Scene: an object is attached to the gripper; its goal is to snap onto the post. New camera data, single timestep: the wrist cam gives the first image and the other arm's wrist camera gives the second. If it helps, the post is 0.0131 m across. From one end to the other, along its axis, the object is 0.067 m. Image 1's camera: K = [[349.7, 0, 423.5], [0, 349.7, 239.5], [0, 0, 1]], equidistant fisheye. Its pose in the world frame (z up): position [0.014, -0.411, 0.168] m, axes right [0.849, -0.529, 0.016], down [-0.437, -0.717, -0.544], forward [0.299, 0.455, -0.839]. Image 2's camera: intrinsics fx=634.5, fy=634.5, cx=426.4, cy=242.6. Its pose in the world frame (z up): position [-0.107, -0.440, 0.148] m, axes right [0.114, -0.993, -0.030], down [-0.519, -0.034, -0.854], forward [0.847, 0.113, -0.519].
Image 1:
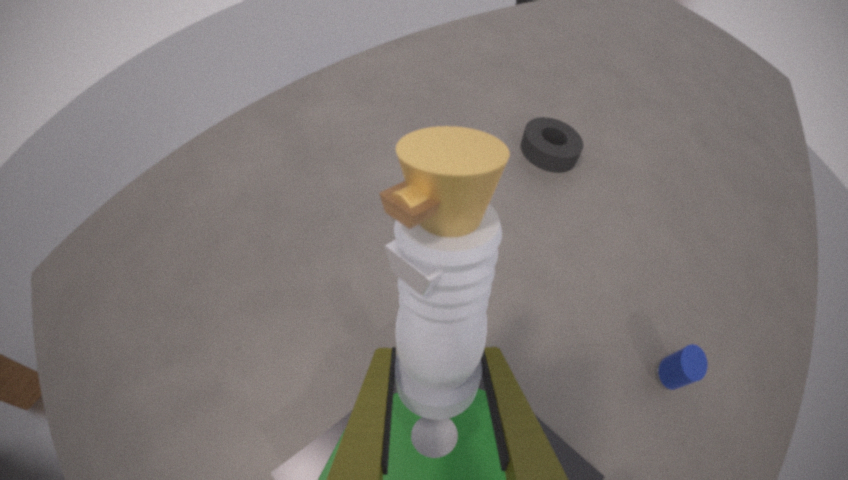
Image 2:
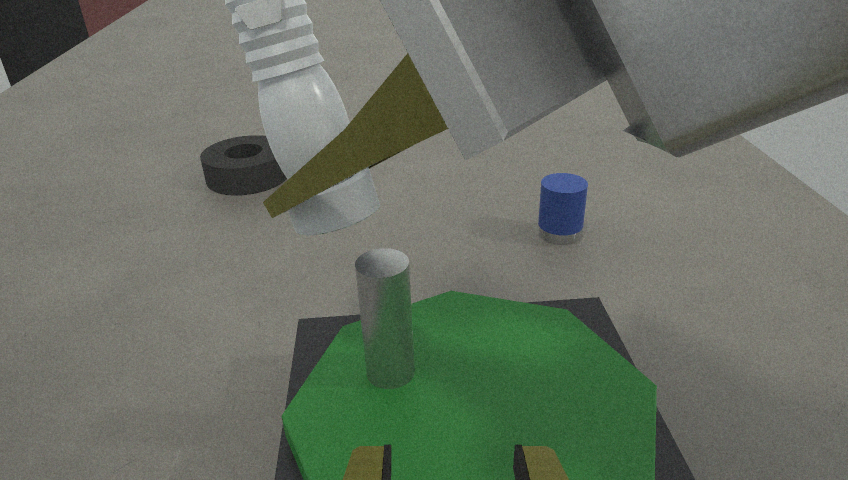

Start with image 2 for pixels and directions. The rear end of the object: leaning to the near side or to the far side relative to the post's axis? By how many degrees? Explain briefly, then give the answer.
If it were straight, the object would be seen about 62° from end-on
It's seen about 74° from end-on
Its rear end leans 74 - 62 = 12° to the far side, so its leading end points to the near side
Answer: 12° to the far side

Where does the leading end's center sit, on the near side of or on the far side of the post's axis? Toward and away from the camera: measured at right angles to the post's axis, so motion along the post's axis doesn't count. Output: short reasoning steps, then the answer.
Leading end at [337, 217], post at [382, 262]
Gap along the axis ≈ 7.7 mm
Pushed straight on, it lands at [340, 243]
Its miss has a component of 23.1 px to the far side
Scale that way ≈ 2.12 px/mm
Offset = 23.1 / 2.12 = 10.9 mm
Answer: Far side
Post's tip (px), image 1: [434, 435]
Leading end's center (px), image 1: [437, 382]
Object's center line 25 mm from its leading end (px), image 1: [441, 331]
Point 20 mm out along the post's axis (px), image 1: [438, 434]
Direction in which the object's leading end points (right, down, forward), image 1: [0.00, 0.76, 0.65]
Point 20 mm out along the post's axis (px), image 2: [376, 188]
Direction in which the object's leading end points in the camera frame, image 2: [0.26, 0.90, 0.35]
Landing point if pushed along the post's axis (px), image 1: [435, 387]

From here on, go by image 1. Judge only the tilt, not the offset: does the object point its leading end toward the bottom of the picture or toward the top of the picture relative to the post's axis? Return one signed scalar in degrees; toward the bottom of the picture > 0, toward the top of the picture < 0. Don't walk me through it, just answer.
17

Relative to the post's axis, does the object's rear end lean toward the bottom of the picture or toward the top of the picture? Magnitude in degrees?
17° up

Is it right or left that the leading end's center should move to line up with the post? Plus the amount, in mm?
0.5 mm left
